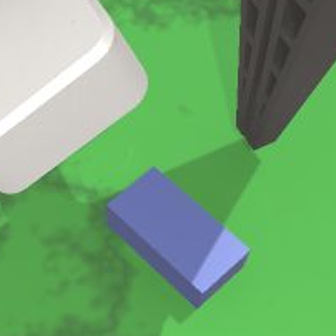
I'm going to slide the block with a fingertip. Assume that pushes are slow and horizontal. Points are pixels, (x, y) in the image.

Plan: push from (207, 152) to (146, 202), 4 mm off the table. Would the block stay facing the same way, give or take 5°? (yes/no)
no
